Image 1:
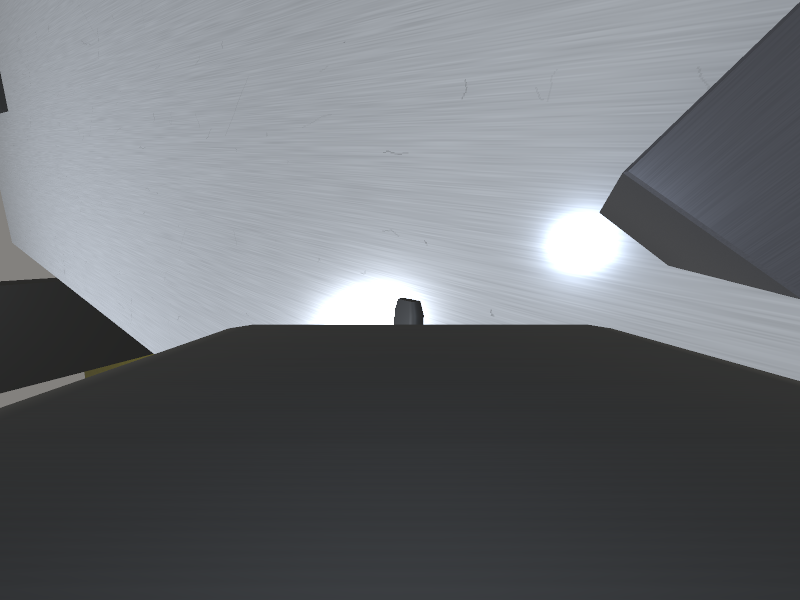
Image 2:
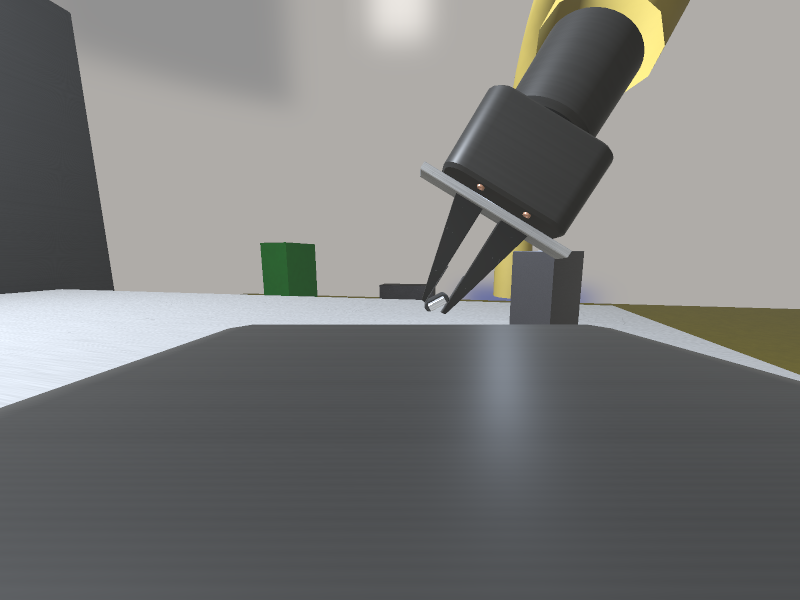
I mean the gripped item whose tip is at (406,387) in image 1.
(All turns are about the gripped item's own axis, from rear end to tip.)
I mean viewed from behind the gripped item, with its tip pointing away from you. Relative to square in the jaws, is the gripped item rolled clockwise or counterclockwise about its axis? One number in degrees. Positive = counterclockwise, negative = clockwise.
30.2

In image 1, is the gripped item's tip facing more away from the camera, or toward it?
Away

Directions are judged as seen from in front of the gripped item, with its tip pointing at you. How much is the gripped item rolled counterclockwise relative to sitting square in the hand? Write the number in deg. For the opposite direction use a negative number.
-30.2

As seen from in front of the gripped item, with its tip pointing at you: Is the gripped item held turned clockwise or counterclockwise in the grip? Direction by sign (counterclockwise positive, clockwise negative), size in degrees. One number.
-30.2
